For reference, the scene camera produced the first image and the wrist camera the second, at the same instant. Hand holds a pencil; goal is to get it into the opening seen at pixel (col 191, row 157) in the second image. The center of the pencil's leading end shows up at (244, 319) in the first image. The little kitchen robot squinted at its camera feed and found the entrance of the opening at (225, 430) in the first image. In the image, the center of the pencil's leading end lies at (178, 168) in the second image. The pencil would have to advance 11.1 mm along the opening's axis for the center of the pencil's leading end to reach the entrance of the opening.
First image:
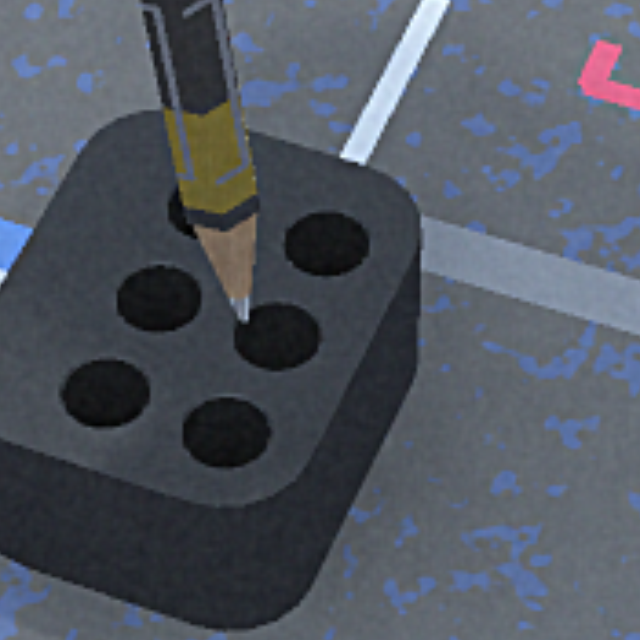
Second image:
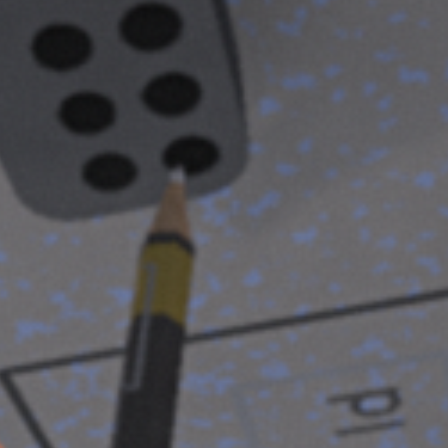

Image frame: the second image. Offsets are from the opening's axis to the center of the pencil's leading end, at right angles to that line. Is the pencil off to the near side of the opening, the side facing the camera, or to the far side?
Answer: near
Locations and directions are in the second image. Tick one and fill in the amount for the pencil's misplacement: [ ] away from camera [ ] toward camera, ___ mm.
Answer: Toward camera, 9 mm
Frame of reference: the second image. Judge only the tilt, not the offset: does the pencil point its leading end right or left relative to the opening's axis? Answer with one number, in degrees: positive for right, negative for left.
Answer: +8
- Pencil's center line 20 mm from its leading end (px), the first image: (221, 200)
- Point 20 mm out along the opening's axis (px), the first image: (220, 328)
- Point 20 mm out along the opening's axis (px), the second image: (196, 234)
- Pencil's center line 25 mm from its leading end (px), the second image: (164, 271)
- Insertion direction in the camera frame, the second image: [0.00, -0.81, 0.59]
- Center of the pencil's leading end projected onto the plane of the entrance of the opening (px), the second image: (175, 125)
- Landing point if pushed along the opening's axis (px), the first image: (246, 375)
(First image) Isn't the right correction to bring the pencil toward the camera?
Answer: Yes
